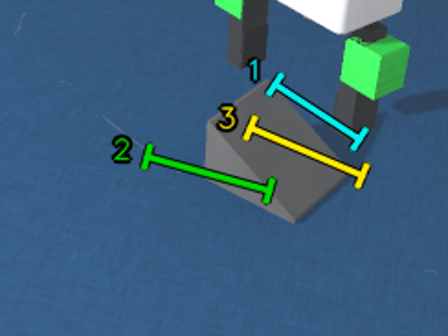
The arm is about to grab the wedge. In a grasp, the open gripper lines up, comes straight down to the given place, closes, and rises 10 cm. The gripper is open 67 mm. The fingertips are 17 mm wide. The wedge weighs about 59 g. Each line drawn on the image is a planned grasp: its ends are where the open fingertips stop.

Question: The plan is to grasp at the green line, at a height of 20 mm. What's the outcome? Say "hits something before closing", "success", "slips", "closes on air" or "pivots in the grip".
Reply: closes on air
